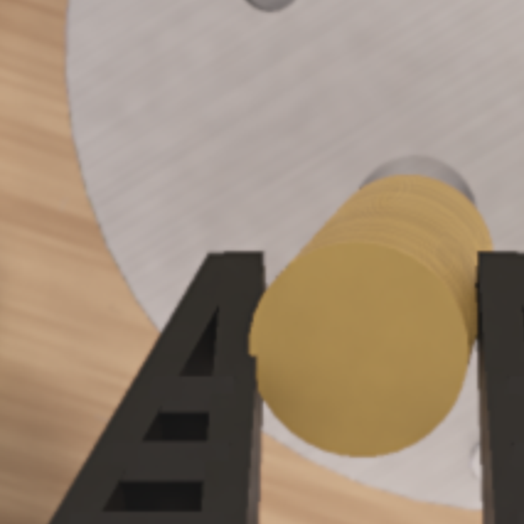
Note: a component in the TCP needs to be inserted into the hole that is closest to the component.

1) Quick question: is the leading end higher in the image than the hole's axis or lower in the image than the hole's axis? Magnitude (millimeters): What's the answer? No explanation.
higher, 6 mm
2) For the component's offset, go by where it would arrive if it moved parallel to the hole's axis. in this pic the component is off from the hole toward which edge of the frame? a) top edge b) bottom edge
a
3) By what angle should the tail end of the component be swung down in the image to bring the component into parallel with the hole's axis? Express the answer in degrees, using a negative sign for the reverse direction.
-1
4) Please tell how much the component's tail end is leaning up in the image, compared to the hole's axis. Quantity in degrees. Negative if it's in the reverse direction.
-1
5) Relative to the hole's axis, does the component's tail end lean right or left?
left
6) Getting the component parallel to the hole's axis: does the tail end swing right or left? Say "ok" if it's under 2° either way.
right
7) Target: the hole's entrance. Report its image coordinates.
[414, 218]
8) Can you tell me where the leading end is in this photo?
[408, 259]
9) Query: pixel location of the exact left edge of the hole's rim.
[351, 218]
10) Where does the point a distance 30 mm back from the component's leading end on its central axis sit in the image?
[373, 324]
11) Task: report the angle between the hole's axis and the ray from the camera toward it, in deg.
8°
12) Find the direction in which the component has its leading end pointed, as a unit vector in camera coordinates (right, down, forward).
[0.12, -0.17, 0.98]
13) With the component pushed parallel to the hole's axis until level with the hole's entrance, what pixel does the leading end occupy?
[397, 173]
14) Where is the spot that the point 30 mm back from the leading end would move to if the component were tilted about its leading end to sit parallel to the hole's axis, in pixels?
[416, 318]
